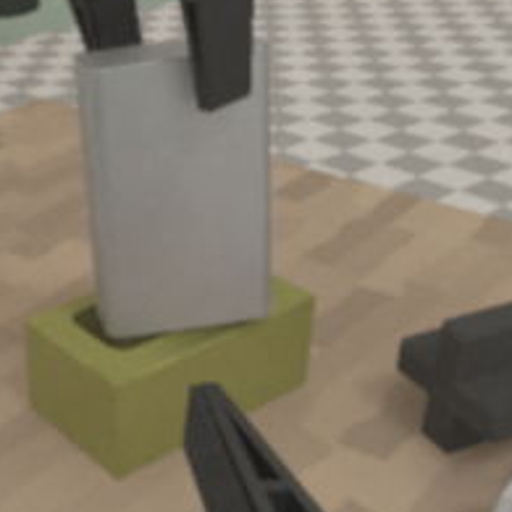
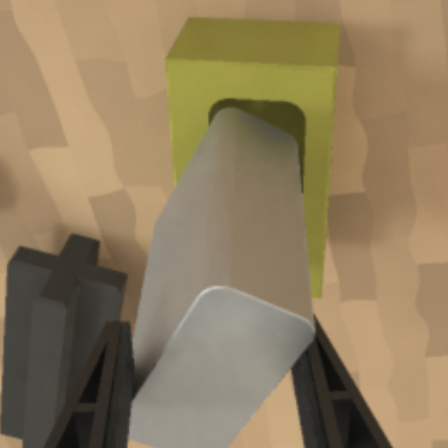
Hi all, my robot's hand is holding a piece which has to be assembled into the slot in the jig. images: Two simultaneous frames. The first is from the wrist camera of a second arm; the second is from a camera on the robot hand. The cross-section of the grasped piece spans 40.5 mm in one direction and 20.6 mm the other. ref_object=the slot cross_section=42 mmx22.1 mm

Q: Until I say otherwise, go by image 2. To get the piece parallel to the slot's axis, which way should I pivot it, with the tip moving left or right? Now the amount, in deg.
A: 7 deg right
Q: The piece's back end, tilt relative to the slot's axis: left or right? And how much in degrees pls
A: 7 deg right
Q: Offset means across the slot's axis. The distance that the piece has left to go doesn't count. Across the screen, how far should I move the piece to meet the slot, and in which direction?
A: 7.3 mm to the right
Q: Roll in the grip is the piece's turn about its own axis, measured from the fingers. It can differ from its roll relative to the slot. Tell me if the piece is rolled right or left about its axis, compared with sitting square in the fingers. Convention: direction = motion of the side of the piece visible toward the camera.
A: Right
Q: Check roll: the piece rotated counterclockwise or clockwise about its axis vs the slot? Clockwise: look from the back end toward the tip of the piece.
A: Clockwise
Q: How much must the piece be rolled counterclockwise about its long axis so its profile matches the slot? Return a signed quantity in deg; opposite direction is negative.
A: 28
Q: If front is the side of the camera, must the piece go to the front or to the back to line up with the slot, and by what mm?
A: To the front, 3.1 mm.
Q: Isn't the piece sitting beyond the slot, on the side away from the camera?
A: Yes
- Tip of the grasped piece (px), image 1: (182, 310)
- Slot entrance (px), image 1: (157, 306)
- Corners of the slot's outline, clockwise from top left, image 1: (64, 316), (190, 265), (249, 297), (119, 354)
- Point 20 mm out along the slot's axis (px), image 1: (158, 235)
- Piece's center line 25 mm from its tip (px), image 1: (177, 214)
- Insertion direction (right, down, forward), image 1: [0.06, 0.85, 0.52]
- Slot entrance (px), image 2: (256, 181)
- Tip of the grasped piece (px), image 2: (223, 189)
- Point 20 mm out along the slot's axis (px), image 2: (246, 229)
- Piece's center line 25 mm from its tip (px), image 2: (219, 251)
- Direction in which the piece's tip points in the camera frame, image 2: [0.00, -0.60, 0.80]
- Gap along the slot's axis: 2.1 mm
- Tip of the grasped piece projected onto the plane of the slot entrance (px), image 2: (224, 184)
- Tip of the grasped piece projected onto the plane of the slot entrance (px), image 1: (182, 317)
